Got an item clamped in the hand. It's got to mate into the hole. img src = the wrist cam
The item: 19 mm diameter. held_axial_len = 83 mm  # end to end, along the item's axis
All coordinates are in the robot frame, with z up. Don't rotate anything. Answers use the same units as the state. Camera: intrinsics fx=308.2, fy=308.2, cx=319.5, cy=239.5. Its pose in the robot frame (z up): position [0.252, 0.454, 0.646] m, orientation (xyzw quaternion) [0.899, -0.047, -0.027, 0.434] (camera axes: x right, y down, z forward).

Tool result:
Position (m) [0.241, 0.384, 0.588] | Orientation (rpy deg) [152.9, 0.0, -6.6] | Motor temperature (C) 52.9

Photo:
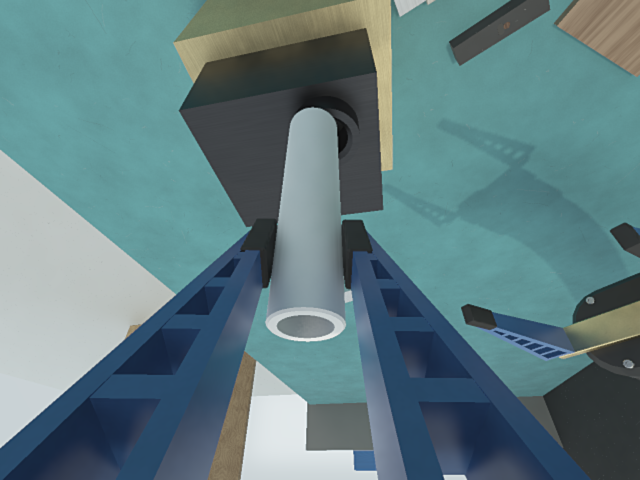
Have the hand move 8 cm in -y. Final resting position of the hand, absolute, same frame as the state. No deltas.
[0.241, 0.304, 0.588]
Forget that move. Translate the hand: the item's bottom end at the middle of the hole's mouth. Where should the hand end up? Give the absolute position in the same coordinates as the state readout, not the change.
[0.245, 0.377, 0.586]
